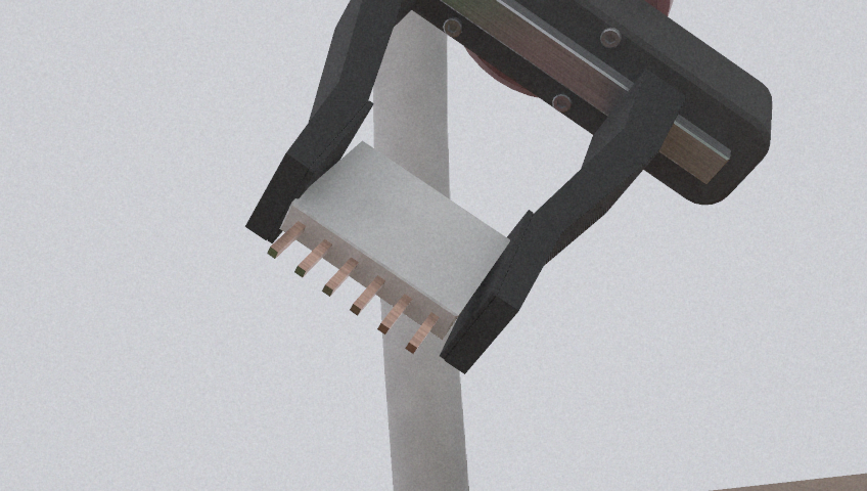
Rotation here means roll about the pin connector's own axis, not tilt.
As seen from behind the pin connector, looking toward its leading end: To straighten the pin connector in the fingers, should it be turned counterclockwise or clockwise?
counterclockwise
